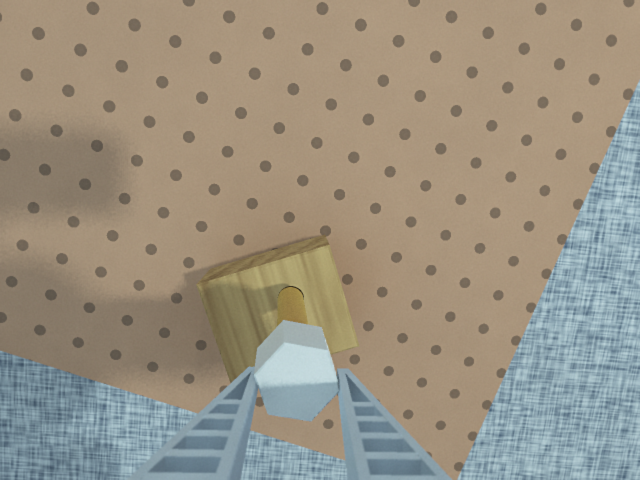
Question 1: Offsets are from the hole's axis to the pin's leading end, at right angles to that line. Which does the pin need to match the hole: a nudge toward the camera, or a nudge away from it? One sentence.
It needs a nudge away from the camera.
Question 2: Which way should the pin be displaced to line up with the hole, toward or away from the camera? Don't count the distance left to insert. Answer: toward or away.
away
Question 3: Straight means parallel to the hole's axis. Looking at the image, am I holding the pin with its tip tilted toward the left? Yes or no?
Yes
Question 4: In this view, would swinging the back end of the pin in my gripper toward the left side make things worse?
No
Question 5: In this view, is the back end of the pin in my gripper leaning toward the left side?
No
